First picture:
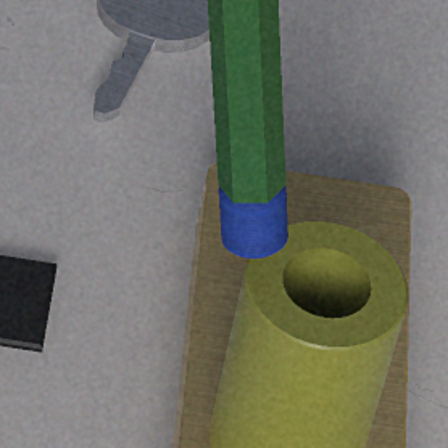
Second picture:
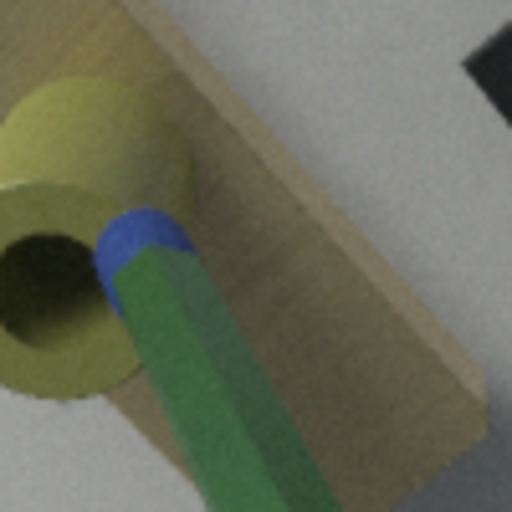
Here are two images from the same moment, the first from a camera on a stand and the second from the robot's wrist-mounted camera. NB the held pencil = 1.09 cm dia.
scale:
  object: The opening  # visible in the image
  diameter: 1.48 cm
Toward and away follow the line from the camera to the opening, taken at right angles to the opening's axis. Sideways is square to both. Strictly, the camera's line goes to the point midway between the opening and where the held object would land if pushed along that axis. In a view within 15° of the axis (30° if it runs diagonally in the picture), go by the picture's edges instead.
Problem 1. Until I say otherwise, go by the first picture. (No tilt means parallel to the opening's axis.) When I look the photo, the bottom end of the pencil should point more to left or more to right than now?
left

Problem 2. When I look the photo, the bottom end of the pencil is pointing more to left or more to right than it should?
right

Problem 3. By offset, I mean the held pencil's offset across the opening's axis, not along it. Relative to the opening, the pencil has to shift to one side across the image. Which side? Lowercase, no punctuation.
right

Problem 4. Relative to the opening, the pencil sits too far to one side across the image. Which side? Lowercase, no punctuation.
left

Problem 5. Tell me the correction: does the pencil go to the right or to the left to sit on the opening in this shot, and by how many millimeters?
To the right, 13.0 millimeters

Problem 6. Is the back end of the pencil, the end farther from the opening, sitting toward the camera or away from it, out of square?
Away from it

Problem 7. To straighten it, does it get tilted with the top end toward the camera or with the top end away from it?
Top toward

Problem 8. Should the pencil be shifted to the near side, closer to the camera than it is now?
Yes
